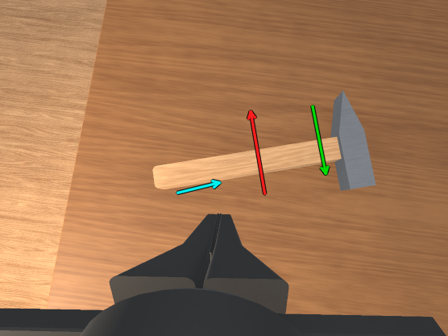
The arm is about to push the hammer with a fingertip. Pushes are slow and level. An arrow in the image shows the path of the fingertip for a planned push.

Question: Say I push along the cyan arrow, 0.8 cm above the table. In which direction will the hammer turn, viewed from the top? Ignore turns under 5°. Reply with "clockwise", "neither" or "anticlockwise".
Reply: neither
